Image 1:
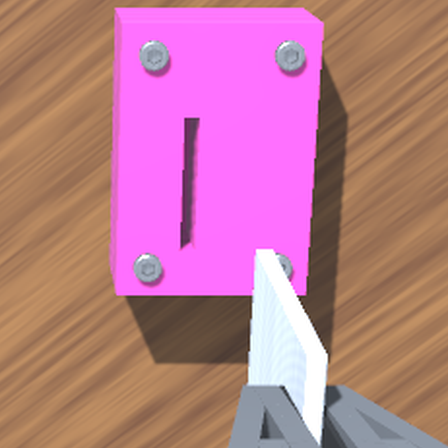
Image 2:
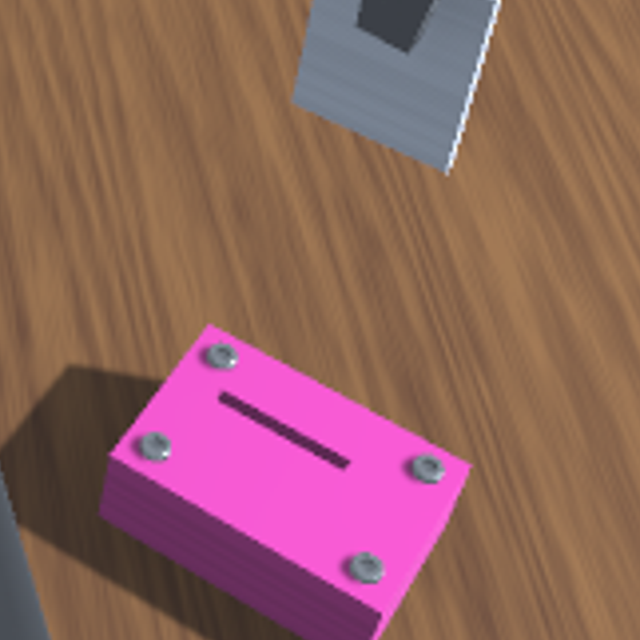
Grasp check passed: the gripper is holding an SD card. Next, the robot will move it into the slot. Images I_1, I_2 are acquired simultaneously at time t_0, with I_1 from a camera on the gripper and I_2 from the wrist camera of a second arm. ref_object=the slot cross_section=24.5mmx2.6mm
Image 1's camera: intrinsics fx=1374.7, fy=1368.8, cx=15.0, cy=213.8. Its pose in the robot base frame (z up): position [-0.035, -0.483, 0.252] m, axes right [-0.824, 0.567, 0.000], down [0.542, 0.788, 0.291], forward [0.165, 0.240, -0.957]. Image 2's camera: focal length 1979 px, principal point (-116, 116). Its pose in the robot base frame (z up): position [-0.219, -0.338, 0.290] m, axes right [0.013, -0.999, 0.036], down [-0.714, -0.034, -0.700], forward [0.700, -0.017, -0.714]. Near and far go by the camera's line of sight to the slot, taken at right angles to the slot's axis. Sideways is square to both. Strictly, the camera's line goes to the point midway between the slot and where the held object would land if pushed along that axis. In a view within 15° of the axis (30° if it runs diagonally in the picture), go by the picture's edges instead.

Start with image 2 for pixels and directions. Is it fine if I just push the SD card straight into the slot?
Yes. It's lined up and straight, so push it straight in.
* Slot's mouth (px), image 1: (189, 185)
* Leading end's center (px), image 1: (258, 337)
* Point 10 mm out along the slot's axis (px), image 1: (196, 201)
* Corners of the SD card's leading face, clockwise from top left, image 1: (255, 249), (272, 249), (261, 421), (245, 422)
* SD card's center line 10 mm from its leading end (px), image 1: (272, 371)
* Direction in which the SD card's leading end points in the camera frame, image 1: [0.00, -0.32, 0.95]
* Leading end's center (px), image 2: (370, 134)
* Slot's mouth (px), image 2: (281, 429)
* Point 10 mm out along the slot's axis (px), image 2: (292, 393)
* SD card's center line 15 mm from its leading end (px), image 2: (389, 56)
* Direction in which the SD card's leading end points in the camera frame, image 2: [-0.01, 0.71, 0.70]
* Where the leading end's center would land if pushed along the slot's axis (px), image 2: (281, 429)
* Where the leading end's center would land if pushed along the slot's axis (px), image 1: (190, 185)

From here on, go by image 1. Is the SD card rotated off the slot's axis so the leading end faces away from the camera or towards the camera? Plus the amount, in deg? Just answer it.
Towards, 2°
